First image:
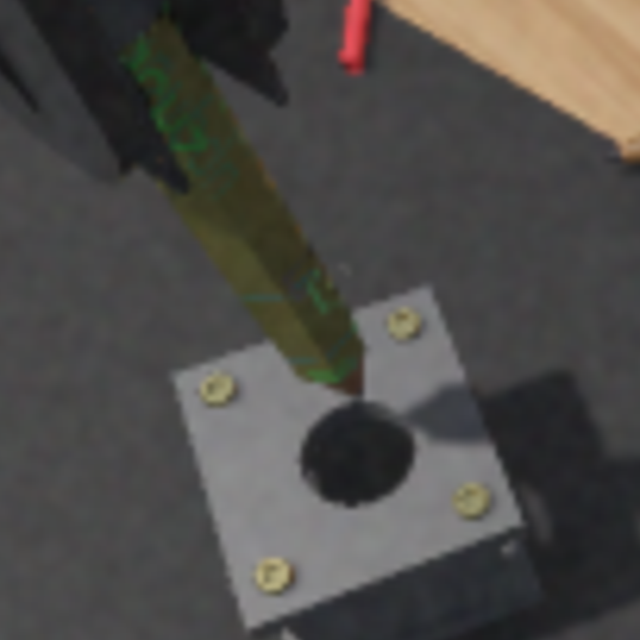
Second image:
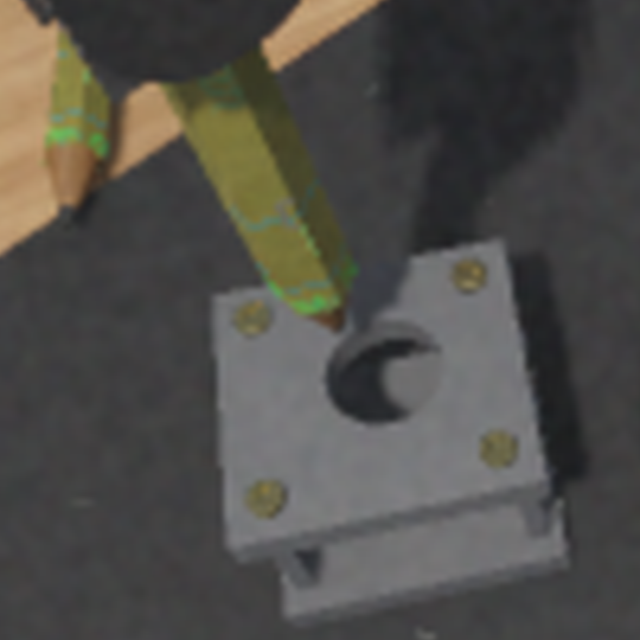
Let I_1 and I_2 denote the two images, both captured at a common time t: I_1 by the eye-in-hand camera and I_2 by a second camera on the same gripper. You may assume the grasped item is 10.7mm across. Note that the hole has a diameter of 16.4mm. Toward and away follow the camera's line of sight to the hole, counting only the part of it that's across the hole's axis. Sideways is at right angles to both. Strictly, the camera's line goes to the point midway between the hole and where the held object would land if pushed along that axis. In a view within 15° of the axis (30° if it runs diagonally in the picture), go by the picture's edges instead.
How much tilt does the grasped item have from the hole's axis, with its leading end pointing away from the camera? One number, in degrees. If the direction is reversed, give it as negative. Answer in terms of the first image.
0.8
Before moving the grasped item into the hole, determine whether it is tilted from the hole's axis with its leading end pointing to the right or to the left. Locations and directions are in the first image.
right
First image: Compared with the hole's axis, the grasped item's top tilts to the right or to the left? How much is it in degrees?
4.3° left
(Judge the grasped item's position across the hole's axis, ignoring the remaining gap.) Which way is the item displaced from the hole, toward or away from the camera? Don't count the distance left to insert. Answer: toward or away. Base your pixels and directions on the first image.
away
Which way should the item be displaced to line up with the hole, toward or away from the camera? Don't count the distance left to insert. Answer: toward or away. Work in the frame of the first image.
toward
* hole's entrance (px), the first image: (357, 453)
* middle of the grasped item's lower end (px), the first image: (358, 397)
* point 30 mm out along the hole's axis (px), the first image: (305, 348)
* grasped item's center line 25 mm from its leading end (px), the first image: (301, 310)
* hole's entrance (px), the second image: (384, 371)
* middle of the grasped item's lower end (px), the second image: (339, 331)
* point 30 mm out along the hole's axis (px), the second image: (330, 251)
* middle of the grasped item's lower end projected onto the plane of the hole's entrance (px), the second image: (352, 358)
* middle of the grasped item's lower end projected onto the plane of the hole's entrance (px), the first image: (369, 421)
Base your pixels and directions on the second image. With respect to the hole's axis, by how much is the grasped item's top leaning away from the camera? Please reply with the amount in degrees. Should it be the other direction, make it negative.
-4.3
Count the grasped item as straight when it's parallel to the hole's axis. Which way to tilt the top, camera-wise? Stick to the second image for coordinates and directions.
Away from the camera.
